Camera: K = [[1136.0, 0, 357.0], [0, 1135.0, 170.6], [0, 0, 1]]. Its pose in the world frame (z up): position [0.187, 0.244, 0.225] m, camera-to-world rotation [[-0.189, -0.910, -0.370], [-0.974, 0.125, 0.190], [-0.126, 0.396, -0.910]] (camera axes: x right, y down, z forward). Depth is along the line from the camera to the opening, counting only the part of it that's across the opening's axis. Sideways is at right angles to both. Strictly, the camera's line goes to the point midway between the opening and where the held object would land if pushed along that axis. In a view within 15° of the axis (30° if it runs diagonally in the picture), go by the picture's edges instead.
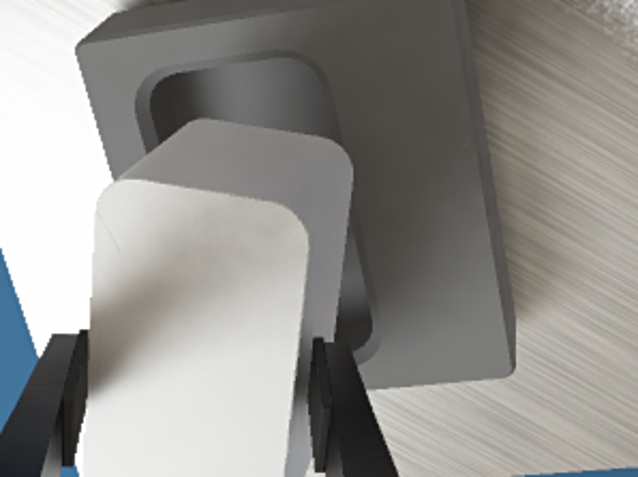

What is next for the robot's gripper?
Tilt the held block's back end 5° to the right and 5° further from the camera, pivoting on its leading end. Roll it 17° anticlockwise, as seen from its back end. Shift the held block 2.8 mm to the left and 4.5 mm nearer to the camera. Then push it straight in.

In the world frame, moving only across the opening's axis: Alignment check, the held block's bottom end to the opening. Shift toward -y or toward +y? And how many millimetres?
0.2 mm -y

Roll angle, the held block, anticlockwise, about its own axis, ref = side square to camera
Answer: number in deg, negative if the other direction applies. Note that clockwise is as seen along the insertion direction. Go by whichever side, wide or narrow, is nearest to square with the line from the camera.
+26

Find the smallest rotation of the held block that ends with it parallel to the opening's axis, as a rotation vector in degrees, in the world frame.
[1, -7, 0]

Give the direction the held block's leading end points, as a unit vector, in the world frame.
[-0.12, -0.02, -0.99]

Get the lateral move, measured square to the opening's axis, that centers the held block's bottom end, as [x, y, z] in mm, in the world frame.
[5.3, -0.2, 0.0]

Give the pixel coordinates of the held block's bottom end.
x=250, y=292

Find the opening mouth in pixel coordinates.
x=262, y=224

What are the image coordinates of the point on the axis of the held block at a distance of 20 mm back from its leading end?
x=214, y=344

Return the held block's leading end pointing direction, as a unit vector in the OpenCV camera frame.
[0.17, -0.28, 0.94]

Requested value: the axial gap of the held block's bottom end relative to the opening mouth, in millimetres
14.7

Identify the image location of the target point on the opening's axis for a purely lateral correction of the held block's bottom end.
x=243, y=264

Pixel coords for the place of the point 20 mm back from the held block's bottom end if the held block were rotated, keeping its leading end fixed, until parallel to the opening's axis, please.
x=221, y=358

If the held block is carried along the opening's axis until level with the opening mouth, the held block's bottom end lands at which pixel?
x=267, y=251
